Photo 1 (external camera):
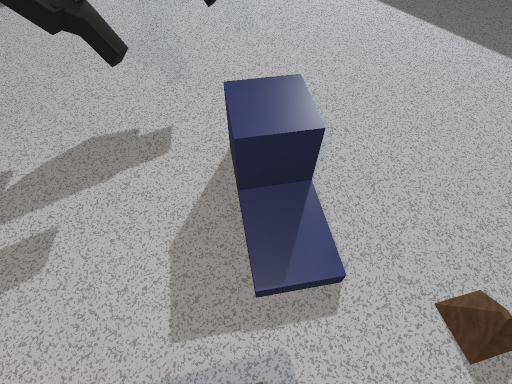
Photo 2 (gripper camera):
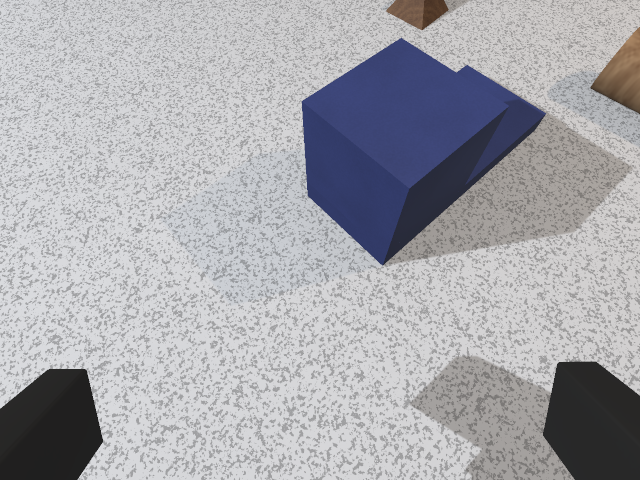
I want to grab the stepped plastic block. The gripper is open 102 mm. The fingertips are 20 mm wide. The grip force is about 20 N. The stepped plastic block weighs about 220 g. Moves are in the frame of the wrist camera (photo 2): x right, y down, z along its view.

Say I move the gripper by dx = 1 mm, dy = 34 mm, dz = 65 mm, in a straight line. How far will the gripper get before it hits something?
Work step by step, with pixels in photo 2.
Path of the gripper's tip: (322, 403) to (322, 418)
Height above the table: 73 mm to 0 mm
After 67 mm, a finger hits the table at (170, 441).
Answer: About 67 mm

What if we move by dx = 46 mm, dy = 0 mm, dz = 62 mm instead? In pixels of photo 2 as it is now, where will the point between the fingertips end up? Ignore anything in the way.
(441, 334)

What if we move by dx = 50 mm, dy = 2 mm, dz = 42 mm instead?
(471, 356)
